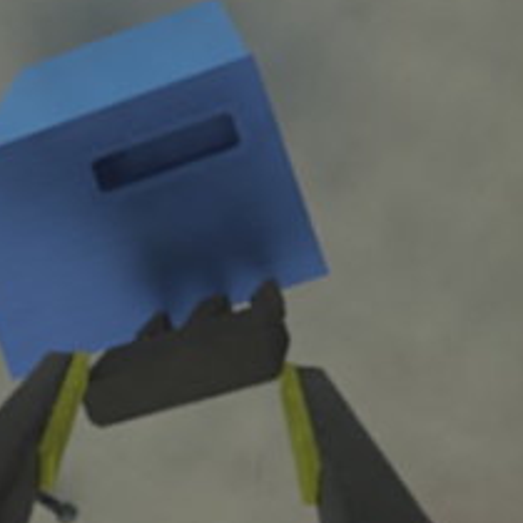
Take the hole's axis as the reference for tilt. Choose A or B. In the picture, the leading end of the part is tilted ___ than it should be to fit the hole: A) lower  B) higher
B
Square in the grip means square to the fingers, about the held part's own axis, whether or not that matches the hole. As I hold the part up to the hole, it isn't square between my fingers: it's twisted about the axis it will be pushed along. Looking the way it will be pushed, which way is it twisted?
Counterclockwise
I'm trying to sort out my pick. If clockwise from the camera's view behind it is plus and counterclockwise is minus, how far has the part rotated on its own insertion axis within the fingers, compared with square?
-23°
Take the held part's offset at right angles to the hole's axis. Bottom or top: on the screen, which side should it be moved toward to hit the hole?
top
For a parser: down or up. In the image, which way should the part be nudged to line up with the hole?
up
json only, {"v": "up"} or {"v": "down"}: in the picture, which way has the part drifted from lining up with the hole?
{"v": "down"}
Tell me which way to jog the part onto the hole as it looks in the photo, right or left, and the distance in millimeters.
Left, 10.3 millimeters
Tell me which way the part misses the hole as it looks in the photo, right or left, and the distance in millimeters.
Right, 10.3 millimeters
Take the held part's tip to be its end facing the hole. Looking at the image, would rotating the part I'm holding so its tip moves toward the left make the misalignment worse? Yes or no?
No
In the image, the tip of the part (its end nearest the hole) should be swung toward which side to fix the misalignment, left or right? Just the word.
left
